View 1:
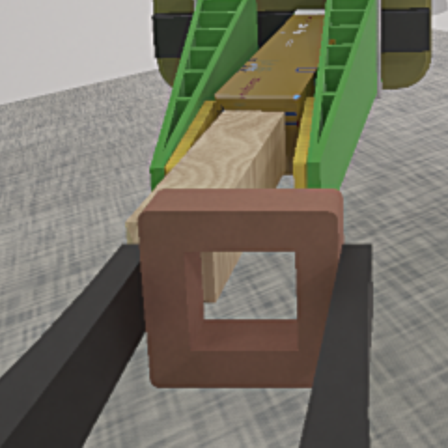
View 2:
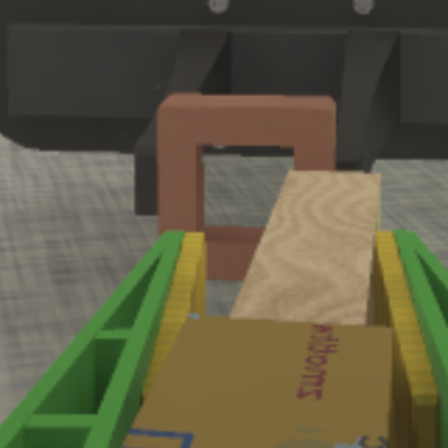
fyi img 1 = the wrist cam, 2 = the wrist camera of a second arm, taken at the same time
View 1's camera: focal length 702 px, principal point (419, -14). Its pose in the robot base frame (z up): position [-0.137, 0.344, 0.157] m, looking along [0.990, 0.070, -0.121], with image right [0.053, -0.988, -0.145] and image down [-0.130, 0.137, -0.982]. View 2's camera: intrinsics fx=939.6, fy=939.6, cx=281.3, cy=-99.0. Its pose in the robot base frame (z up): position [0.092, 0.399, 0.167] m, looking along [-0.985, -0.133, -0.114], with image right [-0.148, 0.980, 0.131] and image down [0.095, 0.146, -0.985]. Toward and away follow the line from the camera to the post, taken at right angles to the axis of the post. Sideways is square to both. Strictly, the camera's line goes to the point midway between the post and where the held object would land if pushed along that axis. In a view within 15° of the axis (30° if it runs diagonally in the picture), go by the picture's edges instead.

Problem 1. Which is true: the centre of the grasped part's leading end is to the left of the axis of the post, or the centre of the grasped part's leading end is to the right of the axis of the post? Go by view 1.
right
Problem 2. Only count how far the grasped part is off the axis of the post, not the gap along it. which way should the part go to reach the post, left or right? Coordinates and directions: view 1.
left
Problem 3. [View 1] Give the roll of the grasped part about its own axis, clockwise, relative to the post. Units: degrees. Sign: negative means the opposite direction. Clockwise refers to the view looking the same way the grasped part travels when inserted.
0.0
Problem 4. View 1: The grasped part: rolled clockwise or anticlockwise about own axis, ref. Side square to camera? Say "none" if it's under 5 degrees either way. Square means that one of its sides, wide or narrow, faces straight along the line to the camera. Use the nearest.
anticlockwise
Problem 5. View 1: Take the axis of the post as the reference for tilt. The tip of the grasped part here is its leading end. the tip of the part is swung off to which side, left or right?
left
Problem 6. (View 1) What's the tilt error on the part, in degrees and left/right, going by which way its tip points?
2.2° left
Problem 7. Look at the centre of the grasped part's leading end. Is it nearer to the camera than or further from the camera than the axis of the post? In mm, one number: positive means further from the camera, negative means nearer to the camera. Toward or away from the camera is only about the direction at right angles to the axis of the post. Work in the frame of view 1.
-8.1
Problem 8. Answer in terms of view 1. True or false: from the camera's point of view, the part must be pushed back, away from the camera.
True
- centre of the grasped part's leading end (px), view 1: (253, 273)
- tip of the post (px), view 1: (165, 270)
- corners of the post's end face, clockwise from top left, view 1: (133, 241), (194, 243), (197, 299), (137, 297)
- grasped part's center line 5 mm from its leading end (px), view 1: (244, 294)
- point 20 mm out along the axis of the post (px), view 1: (100, 365)
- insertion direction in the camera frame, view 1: [0.04, -0.18, 0.98]
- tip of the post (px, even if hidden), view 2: (336, 211)
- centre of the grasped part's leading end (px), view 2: (245, 194)
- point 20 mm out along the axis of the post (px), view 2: (346, 167)
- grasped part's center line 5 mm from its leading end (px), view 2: (249, 183)
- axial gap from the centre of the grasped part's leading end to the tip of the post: 2.0 mm
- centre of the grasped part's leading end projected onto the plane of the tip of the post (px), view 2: (242, 199)
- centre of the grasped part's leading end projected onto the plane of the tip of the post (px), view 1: (256, 265)
